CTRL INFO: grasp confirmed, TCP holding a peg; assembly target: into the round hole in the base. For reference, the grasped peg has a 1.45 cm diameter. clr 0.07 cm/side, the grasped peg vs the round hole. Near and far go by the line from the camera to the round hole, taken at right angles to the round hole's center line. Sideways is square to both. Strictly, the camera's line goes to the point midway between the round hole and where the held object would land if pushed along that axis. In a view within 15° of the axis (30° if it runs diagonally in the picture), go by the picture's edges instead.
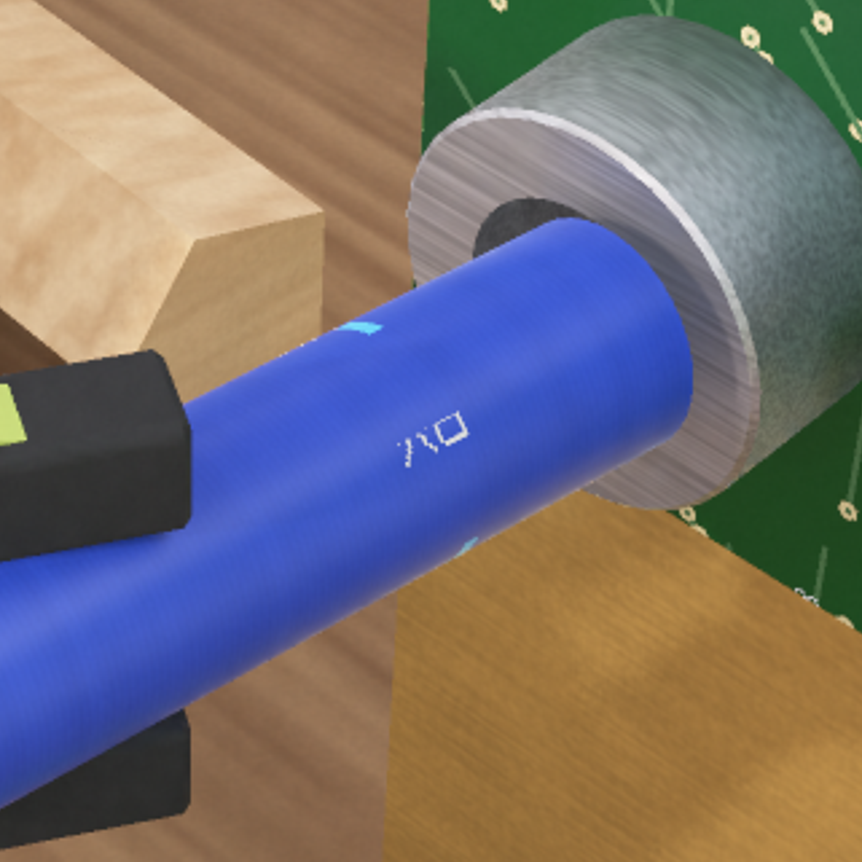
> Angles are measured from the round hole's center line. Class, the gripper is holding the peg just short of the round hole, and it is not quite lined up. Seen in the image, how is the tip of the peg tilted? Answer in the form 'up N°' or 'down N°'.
down 7°
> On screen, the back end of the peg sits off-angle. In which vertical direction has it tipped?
Up
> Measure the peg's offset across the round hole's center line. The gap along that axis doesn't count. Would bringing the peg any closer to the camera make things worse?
Yes
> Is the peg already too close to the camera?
Yes
